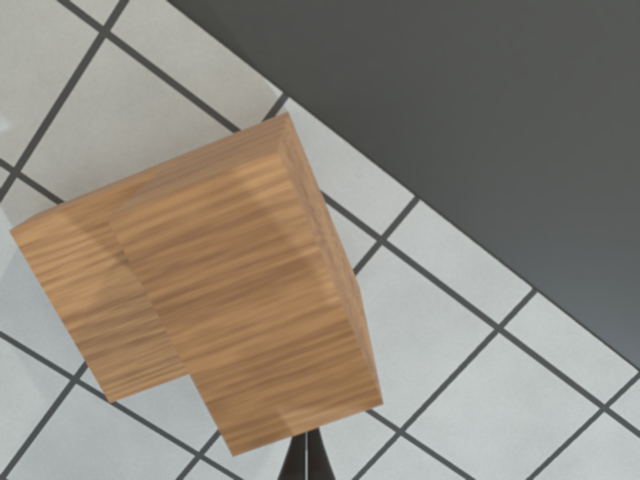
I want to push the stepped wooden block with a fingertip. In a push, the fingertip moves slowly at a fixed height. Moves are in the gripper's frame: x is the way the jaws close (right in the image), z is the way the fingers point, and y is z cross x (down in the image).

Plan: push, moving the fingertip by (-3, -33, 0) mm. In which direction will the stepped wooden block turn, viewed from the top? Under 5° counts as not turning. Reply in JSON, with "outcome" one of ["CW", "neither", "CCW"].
{"outcome": "CCW"}

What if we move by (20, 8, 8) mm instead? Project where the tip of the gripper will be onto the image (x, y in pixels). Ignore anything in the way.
(379, 439)

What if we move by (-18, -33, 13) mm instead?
(237, 294)

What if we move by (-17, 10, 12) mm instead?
(246, 435)

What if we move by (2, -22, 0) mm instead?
(315, 356)

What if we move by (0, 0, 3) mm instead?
(306, 426)
